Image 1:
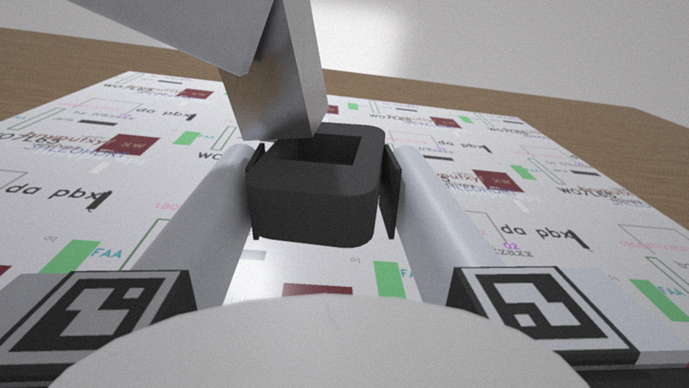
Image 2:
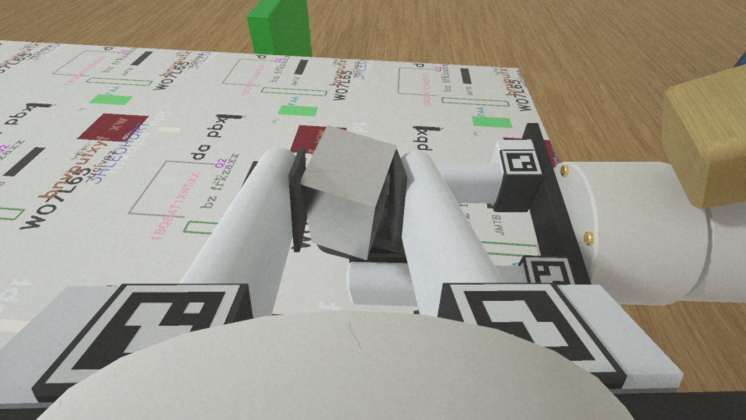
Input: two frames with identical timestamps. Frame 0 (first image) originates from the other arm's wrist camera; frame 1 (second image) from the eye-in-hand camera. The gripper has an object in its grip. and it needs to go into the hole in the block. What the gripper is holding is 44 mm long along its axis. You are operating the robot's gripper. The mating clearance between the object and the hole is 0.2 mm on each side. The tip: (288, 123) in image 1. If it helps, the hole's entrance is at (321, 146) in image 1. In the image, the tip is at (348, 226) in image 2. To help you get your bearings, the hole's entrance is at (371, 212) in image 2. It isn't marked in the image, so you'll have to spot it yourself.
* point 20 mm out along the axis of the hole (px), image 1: (320, 80)
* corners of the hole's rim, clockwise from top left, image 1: (296, 131), (362, 136), (352, 165), (274, 158)
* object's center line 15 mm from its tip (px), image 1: (276, 77)
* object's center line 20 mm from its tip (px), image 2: (349, 202)
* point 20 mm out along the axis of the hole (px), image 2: (372, 181)
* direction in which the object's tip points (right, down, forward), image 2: [-0.07, 0.45, 0.89]
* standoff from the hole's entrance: 4.6 mm
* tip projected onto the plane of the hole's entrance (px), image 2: (349, 232)
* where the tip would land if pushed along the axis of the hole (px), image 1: (289, 136)
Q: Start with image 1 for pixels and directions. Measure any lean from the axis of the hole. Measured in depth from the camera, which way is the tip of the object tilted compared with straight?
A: Away from the camera
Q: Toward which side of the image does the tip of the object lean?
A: Right
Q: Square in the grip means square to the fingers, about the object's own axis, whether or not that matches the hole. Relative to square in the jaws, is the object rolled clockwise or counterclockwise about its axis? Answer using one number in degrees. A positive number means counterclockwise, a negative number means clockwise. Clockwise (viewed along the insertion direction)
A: -19
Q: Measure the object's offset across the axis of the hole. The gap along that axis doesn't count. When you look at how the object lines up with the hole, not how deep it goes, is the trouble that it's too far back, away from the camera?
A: Yes
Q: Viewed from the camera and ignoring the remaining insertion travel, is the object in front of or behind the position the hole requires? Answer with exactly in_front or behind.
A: behind
